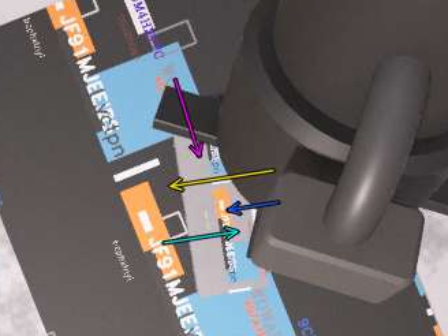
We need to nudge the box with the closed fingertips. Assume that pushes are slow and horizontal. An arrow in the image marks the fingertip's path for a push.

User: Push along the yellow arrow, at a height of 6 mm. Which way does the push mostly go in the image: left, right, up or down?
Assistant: left

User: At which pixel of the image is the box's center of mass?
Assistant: (218, 210)

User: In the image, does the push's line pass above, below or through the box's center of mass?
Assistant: Above it

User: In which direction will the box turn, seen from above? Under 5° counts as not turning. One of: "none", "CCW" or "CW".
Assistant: CCW
